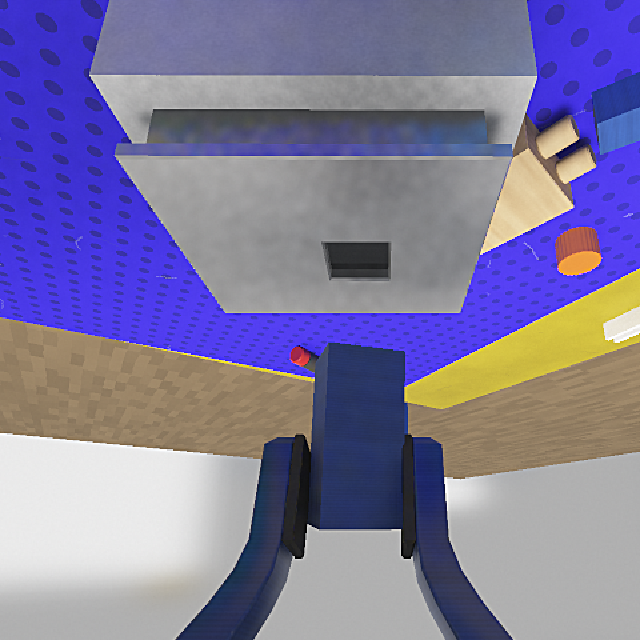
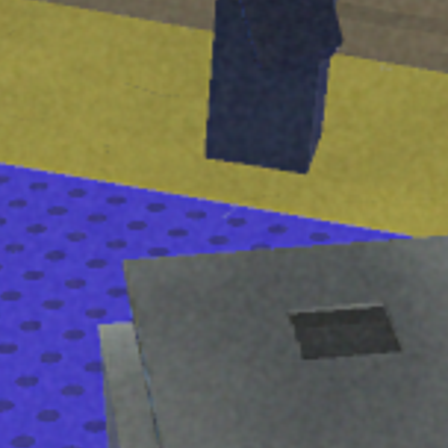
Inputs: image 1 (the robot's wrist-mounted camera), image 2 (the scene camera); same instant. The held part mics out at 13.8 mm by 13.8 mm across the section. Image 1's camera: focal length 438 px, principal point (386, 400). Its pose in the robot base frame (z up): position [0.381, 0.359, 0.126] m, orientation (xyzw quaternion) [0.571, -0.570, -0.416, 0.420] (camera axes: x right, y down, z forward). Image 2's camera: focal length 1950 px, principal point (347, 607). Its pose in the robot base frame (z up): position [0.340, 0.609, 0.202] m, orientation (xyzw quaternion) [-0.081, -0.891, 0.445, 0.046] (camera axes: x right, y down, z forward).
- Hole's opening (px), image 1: (358, 262)
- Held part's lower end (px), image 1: (357, 357)
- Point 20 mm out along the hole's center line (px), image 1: (356, 341)
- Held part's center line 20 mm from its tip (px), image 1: (354, 464)
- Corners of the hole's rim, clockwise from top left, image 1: (323, 243), (388, 243), (388, 279), (331, 279)
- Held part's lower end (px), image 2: (264, 145)
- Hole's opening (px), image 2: (345, 330)
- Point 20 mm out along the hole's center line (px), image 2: (346, 201)
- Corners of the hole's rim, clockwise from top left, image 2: (288, 310), (383, 303), (403, 349), (305, 358)
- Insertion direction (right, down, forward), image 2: [-0.01, 0.80, 0.60]
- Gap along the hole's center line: 28.6 mm
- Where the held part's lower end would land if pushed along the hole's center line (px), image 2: (267, 333)
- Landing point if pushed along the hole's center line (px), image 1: (360, 230)

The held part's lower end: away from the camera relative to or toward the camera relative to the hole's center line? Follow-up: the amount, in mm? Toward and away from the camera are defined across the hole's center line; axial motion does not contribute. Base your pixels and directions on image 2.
0.8 mm toward

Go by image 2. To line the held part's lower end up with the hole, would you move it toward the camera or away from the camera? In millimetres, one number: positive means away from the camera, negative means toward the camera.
0.8

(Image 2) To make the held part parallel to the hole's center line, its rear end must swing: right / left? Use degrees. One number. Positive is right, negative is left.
-6

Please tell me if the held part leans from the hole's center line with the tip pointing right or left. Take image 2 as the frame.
Left

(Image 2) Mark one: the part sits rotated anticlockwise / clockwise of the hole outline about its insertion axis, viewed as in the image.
clockwise

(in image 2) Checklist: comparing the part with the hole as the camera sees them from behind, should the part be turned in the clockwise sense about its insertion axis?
No

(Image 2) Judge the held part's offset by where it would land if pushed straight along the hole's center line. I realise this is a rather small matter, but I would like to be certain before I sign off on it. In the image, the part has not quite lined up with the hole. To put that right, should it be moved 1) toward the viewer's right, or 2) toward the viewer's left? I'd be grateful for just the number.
1

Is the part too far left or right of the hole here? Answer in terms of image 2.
left

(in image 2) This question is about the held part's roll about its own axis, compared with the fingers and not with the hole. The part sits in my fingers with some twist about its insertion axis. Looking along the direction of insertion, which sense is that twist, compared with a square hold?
Clockwise

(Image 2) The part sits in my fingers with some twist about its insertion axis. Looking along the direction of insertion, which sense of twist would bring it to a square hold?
Counterclockwise

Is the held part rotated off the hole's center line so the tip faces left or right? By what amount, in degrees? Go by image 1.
1 degree right
